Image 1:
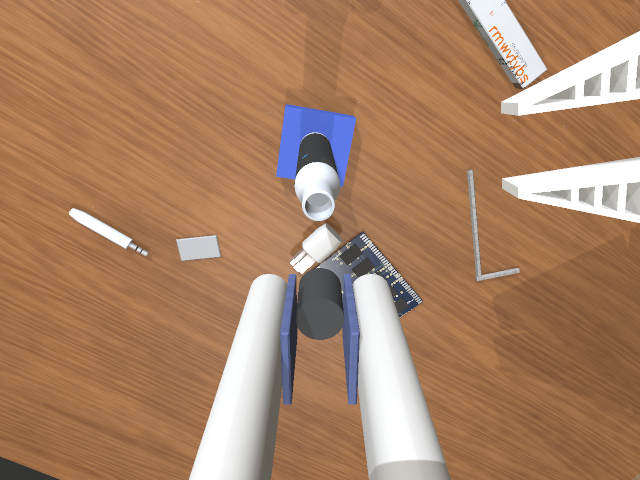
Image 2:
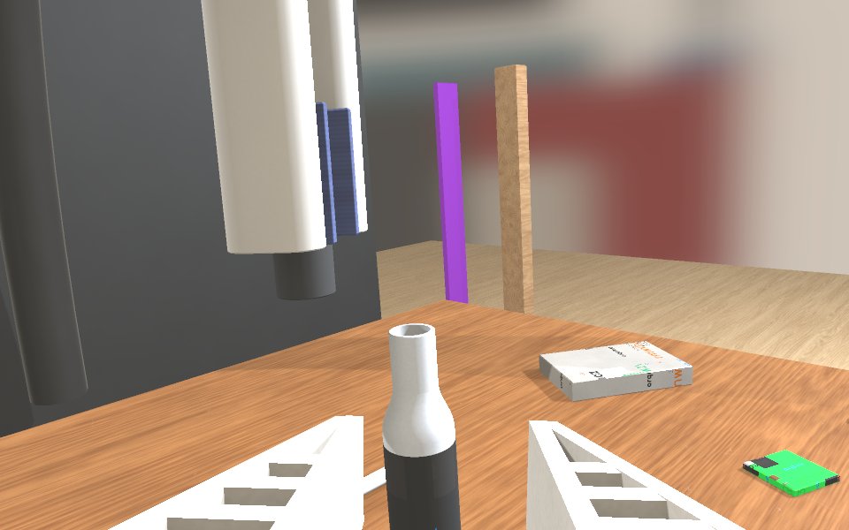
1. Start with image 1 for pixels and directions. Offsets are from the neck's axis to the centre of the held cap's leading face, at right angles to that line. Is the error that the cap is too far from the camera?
Yes
